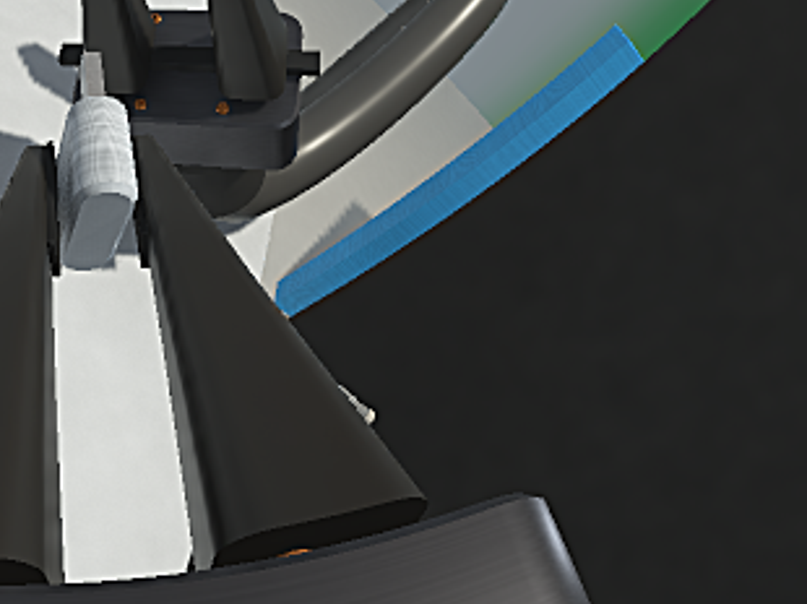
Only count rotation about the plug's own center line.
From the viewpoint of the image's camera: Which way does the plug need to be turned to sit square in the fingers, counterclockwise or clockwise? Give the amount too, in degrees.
counterclockwise, 13 degrees

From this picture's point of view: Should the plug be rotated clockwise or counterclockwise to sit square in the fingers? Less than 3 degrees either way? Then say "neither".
counterclockwise

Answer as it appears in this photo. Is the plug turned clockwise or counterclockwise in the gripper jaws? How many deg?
clockwise, 13 degrees
